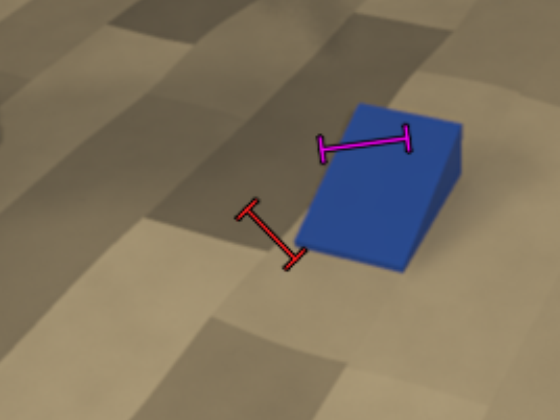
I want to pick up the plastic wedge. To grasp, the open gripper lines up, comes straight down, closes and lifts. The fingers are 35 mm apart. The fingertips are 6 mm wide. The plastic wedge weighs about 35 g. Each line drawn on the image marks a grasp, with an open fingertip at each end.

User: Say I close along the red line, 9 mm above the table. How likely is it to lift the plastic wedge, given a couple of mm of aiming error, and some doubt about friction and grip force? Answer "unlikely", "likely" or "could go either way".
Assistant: unlikely
